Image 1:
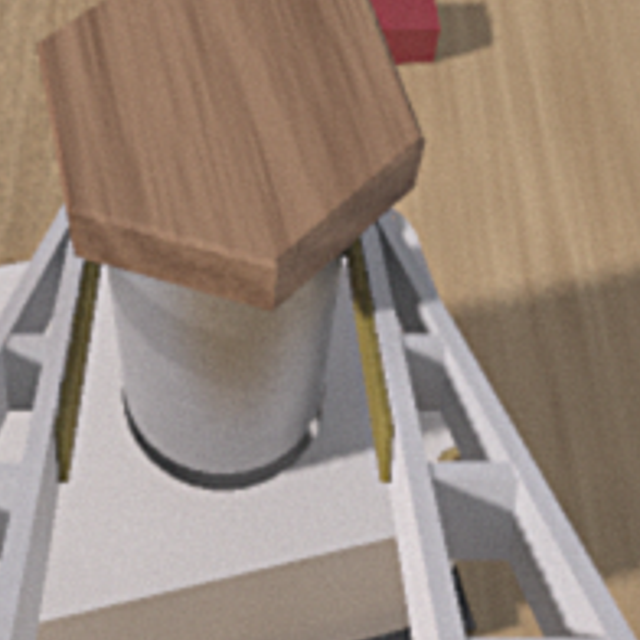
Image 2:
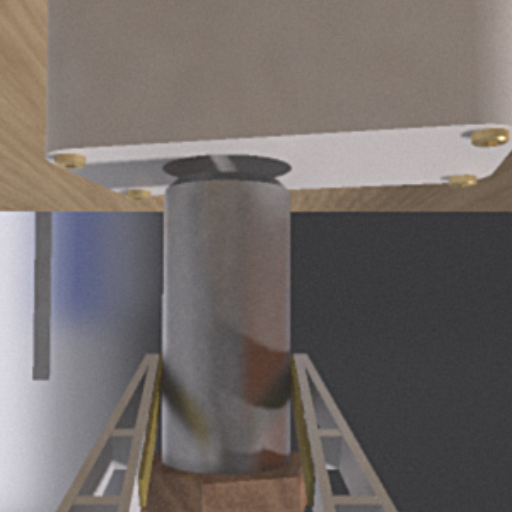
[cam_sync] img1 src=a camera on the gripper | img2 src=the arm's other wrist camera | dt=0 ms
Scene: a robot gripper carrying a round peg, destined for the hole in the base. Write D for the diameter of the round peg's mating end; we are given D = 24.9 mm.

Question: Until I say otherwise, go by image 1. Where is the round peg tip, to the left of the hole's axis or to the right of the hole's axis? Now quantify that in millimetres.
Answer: 0.0 mm
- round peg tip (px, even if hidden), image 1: [223, 380]
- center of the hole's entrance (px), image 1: [223, 389]
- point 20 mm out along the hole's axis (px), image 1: [223, 319]
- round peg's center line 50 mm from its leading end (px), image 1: [224, 166]
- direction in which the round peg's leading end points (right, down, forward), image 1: [0.00, 0.62, 0.79]
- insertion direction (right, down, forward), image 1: [0.00, 0.62, 0.79]
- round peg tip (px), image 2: [227, 182]
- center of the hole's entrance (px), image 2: [227, 169]
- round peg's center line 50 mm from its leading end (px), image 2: [226, 437]
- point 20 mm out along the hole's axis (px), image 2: [227, 269]
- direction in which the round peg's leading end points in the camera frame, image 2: [0.00, -1.00, 0.06]
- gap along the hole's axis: 2.7 mm
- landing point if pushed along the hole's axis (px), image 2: [227, 169]
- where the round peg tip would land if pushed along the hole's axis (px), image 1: [223, 389]
